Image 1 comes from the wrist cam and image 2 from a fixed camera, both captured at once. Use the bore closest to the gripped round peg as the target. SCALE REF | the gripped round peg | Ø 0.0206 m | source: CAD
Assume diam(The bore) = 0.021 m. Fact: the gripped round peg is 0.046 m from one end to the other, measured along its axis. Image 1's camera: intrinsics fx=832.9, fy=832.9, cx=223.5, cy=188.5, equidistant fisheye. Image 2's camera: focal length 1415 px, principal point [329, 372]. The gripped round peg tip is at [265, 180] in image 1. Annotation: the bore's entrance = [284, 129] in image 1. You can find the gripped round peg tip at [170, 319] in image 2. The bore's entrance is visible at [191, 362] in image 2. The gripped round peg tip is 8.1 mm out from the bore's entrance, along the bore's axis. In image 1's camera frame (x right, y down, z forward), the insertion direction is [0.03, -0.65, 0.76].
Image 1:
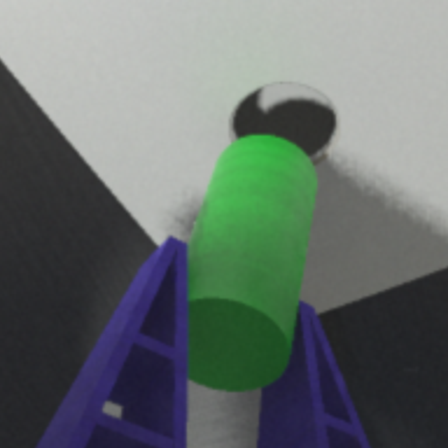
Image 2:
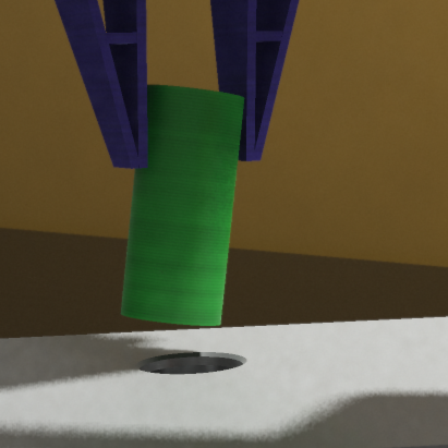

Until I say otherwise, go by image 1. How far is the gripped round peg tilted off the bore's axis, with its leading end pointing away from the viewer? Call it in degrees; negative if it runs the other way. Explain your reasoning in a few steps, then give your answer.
If it were straight, the gripped round peg would be seen about 40° from end-on
It's seen about 35° from end-on
Its back end leans 40 - 35 = 5° toward the viewer, so its leading end points away from the viewer
Answer: 5
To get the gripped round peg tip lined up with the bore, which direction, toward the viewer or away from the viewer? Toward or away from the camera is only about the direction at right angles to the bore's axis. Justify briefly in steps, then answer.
Image 1: leading end at [265, 180], bore at [284, 129]
Image 2: leading end at [170, 319], bore at [191, 362]
Let g be the gap along the axis, d the offset away from image 1's camera, and s the offset to the right in image 1
s ≈ -4.1 mm
In image 1 it looks 9.8 mm out along the axis: 0.59 g + 0.81 d + 0.02 s = 9.8
In image 2 it looks 9.2 mm out along the axis: 0.98 g + 0.09 d - 0.17 s = 9.2
Solving: g = 8.1 mm, d = 6.3 mm
Answer: toward
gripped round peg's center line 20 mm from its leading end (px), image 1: [249, 242]
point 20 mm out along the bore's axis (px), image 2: [186, 264]
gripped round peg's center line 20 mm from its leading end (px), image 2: [180, 221]
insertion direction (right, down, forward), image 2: [0.03, 0.98, 0.20]
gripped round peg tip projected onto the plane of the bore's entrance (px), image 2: [172, 357]
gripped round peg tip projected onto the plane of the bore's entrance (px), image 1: [264, 154]
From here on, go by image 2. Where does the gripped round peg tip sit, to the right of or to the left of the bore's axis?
left
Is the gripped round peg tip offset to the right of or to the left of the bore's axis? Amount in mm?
3.7 mm left
